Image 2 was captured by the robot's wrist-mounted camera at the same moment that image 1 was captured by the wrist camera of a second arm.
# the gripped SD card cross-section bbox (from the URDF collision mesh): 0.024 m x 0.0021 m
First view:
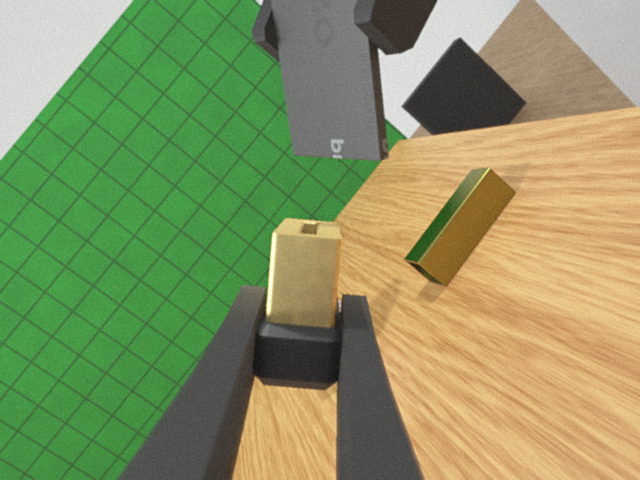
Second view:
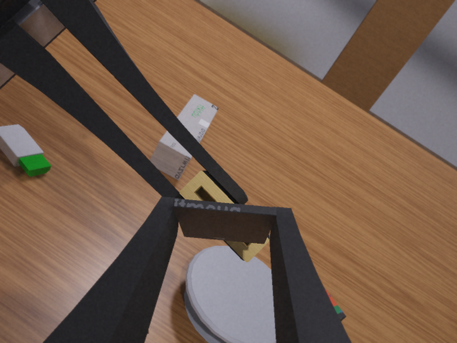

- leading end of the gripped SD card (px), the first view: [337, 157]
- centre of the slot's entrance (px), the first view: [309, 227]
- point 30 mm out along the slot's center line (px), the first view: [324, 55]
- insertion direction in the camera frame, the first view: [-0.09, 0.99, 0.11]
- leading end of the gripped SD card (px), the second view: [224, 237]
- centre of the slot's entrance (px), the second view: [224, 216]
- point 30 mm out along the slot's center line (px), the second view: [222, 218]
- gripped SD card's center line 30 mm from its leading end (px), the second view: [225, 209]
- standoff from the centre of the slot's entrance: 12.9 mm
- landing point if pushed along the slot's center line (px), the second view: [225, 234]
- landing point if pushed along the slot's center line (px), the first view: [331, 227]
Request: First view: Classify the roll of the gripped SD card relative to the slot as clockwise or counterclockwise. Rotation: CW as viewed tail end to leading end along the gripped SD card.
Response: counterclockwise
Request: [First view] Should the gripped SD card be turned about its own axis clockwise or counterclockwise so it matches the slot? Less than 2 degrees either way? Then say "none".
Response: clockwise
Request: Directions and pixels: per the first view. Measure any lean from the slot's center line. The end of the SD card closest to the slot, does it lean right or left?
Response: It leans right.
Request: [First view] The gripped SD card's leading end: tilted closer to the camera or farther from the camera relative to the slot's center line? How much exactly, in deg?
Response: farther, 11.2 degrees
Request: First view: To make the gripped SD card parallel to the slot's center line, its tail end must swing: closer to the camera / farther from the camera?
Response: farther
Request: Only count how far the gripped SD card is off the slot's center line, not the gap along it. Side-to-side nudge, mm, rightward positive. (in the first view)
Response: -3.9 mm
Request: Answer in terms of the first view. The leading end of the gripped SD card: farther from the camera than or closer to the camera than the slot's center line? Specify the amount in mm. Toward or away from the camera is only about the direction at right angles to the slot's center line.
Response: farther, 4.5 mm
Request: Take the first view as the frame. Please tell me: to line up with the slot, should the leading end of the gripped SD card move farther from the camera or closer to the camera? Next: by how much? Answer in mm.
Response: closer, 4.5 mm
